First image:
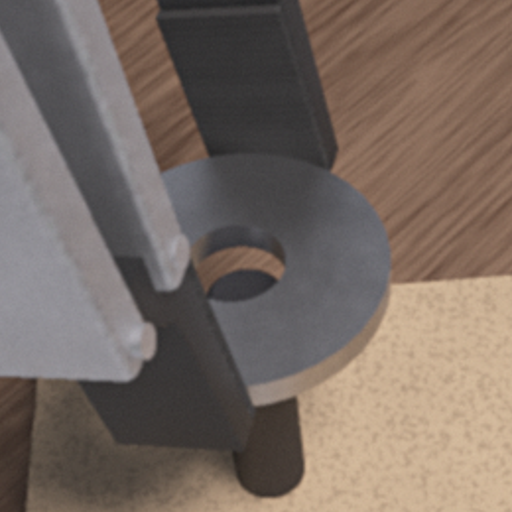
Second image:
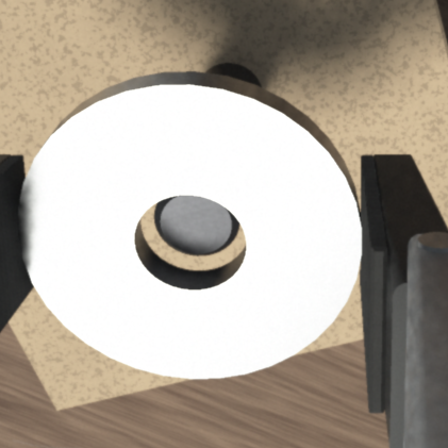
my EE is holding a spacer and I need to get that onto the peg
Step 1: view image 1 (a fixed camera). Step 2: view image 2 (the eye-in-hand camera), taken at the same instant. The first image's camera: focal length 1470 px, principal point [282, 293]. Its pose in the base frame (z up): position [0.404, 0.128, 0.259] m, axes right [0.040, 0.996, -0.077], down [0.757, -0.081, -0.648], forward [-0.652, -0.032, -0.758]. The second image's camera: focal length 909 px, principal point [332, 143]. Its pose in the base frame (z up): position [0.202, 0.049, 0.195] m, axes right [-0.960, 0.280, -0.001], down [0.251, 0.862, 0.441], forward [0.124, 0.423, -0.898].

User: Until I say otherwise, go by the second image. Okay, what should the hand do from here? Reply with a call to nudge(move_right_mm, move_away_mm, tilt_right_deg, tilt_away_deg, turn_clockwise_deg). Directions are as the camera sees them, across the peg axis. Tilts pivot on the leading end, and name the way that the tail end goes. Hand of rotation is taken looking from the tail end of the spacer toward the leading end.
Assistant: nudge(0.0, 1.0, 0, 0, 0)
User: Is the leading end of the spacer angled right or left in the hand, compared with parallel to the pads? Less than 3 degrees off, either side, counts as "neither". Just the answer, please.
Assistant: neither
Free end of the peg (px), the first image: [244, 294]
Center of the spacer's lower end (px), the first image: [238, 284]
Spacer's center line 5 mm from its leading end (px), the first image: [234, 265]
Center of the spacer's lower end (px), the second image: [195, 224]
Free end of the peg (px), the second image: [196, 223]
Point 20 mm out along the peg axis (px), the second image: [176, 299]
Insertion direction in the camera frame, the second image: [0.00, -0.44, 0.90]
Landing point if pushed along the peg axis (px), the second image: [197, 218]
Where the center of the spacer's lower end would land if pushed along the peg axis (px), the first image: [239, 292]
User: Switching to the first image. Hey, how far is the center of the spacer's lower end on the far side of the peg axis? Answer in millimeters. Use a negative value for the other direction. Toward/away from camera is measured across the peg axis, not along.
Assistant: 1
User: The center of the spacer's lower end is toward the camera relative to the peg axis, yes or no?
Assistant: No
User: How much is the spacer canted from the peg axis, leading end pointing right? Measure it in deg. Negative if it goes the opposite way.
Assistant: 0
